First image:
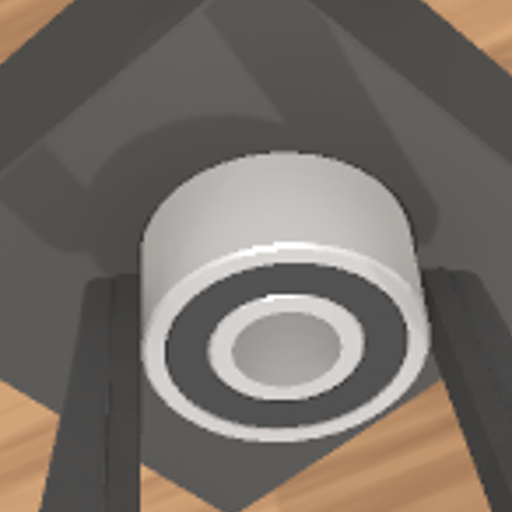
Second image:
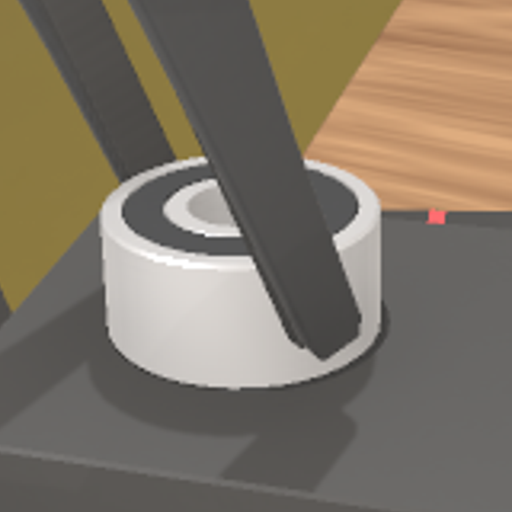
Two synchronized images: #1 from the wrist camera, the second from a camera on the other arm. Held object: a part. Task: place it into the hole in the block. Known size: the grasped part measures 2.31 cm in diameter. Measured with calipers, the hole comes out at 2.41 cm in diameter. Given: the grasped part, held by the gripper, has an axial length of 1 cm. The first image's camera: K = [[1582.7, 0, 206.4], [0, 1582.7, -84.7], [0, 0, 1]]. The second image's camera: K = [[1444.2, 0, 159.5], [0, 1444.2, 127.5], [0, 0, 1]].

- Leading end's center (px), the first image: (276, 254)
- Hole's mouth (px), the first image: (277, 256)
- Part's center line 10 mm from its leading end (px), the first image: (286, 345)
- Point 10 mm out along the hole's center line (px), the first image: (286, 347)
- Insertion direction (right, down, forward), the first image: [-0.03, -0.55, 0.83]
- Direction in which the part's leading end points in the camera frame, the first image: [-0.04, -0.55, 0.83]
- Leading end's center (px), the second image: (243, 317)
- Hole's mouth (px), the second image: (247, 317)
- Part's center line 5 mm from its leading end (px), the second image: (241, 264)
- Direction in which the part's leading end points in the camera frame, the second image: [0.05, 0.93, 0.35]
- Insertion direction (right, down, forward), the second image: [0.05, 0.93, 0.36]
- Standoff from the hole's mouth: 0.2 mm
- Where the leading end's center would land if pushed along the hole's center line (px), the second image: (243, 319)
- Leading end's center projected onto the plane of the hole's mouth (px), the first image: (276, 252)
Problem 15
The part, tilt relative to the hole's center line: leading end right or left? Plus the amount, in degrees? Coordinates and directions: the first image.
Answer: 0°
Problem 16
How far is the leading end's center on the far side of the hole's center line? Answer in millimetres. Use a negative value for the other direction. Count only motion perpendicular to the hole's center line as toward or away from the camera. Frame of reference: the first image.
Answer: -0.5
